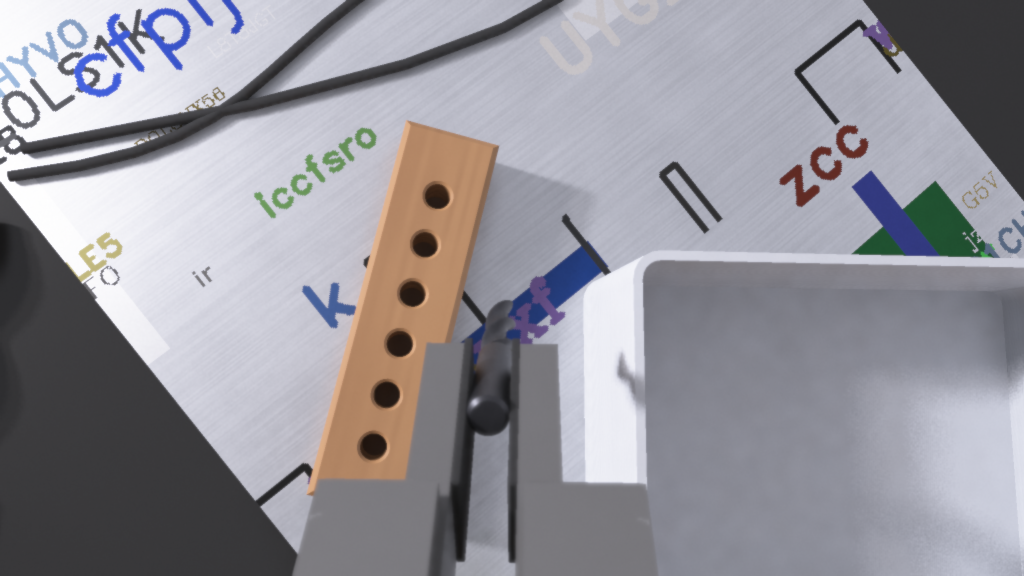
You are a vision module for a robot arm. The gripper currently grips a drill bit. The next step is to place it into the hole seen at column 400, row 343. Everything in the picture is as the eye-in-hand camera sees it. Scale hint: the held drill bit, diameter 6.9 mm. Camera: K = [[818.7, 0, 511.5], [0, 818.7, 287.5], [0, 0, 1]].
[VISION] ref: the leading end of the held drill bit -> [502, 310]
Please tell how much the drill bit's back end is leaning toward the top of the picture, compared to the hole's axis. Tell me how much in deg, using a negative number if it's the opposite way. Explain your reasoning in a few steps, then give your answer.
Lower end at [502, 310]
50 mm back along its center line: [493, 374]
If it were straight, that would be at [537, 286]
The difference has a component of 87.1 px toward the bottom of the picture
At about 5.43 px/mm, that's 87.1 / 5.43 = 16.0 mm
Its back end leans asin(16.0 / 50) = 19° that way, so its lower end points toward the top of the picture
Answer: -19
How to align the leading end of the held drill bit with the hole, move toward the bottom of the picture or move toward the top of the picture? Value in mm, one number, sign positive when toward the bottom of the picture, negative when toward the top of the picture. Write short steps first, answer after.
Lower end at [502, 310], hole at [400, 343]
Gap along the axis ≈ 38.7 mm
Pushed straight in, it lands at [484, 322]
Its miss has a component of 21.7 px toward the top of the picture
Scale that way ≈ 3.47 px/mm
Offset = 21.7 / 3.47 = 6.3 mm
Answer: +6.3
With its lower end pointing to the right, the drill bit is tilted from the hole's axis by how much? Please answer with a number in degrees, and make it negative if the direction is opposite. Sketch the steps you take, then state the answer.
Lower end at [502, 310]
50 mm back along its center line: [493, 374]
If it were straight, that would be at [537, 286]
The difference has a component of 41.6 px to the left
At about 5.38 px/mm, that's 41.6 / 5.38 = 7.7 mm
Its back end leans asin(7.7 / 50) = 9° that way, so its lower end points to the right
Answer: +9
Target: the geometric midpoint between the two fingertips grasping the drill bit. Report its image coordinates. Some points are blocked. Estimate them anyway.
[493, 378]
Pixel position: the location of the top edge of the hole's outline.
[400, 330]
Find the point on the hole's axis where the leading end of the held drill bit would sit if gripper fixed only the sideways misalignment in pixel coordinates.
[401, 335]
